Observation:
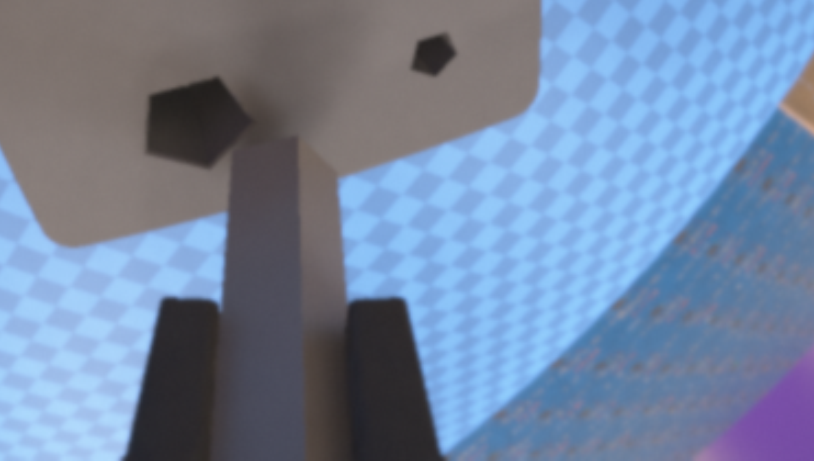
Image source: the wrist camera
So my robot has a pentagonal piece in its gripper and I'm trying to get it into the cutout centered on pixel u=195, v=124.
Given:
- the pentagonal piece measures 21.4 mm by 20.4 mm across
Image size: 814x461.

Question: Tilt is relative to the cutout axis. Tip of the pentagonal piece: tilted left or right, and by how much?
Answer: Right by 15°
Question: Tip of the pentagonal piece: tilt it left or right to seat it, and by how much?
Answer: Left by 15°
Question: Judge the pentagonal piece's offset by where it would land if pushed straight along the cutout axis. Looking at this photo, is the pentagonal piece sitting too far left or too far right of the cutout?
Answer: It's sitting too far right.
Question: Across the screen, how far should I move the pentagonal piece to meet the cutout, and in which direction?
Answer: 13 mm to the left
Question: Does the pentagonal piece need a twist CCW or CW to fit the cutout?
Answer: It needs a 10° twist CW.
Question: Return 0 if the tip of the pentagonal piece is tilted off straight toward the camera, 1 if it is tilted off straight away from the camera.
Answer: 0
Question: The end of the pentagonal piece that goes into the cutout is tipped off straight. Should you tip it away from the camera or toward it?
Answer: away
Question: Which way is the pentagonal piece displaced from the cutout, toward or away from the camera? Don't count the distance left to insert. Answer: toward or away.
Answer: away
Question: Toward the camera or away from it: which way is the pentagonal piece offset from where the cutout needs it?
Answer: Away
